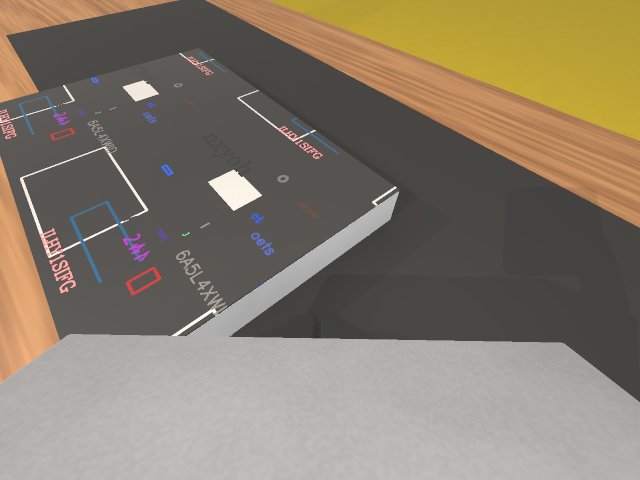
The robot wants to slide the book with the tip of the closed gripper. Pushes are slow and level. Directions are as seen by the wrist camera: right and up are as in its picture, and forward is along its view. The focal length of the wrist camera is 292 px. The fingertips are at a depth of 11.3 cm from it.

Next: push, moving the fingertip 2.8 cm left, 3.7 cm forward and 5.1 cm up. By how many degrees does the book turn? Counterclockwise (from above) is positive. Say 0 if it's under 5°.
7

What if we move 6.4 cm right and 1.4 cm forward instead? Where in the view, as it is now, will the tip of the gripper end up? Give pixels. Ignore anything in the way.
(466, 316)

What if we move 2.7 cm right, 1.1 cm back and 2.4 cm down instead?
(393, 404)

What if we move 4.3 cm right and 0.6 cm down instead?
(428, 342)

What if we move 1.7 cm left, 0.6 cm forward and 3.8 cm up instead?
(276, 228)
